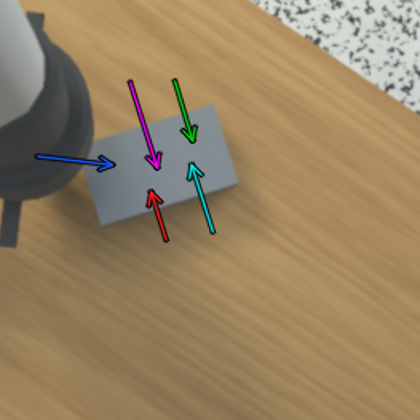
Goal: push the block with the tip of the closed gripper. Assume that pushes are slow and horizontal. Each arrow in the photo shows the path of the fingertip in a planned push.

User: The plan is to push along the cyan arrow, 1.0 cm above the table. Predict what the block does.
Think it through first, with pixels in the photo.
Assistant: The push goes from (213, 232) to (191, 164).
In the photo, it goes mostly up.
The center of mass is at (156, 168).
The push's line passes right of the center of mass.
Pushing up, right of the center of mass, turns it counterclockwise.
Answer: It slides, and turns counterclockwise by about 30° (seen from above).
